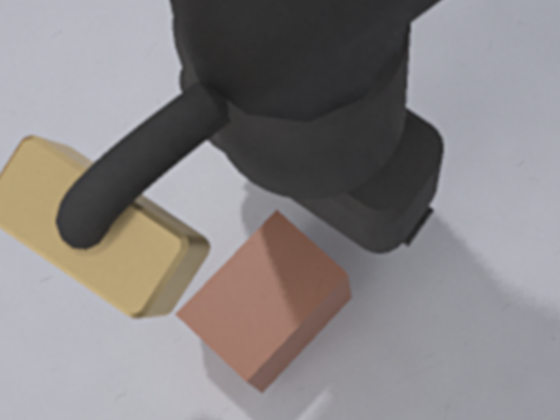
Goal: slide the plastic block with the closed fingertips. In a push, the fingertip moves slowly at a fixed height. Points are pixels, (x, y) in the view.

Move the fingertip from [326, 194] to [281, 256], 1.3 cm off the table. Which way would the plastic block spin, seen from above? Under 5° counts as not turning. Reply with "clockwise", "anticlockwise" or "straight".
anticlockwise

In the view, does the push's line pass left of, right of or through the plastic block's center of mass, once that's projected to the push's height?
Left of it

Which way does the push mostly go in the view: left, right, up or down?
down
